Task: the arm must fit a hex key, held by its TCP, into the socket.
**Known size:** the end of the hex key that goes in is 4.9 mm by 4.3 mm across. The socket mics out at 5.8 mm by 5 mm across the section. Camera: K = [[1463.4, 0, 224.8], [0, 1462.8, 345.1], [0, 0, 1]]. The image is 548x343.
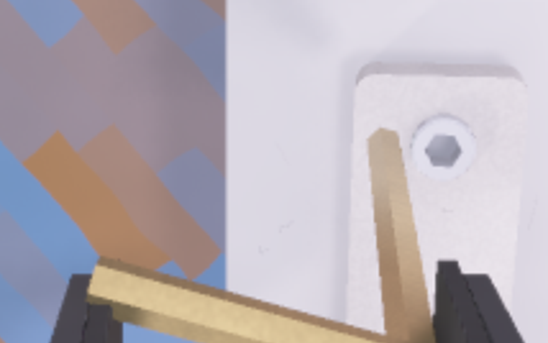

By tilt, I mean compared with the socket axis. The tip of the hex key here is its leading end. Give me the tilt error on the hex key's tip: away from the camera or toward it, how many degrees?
Away from the camera, 2°
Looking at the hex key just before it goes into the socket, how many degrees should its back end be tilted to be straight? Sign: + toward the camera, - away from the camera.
-2°
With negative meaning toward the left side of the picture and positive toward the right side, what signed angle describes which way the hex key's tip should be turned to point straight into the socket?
+2°
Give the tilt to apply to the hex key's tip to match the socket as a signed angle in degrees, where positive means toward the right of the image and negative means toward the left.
+2°
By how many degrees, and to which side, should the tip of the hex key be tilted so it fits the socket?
2° to the right
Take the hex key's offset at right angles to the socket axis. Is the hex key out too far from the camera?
No
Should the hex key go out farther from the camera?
Yes
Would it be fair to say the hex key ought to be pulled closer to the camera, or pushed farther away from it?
pushed
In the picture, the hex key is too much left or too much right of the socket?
Too much left
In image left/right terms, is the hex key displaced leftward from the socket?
Yes
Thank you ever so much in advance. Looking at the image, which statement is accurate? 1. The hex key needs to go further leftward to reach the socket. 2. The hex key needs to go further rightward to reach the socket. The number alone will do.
2
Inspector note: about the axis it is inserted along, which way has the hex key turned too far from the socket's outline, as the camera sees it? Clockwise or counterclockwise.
clockwise
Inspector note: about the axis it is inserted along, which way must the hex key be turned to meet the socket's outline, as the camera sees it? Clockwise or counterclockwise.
counterclockwise
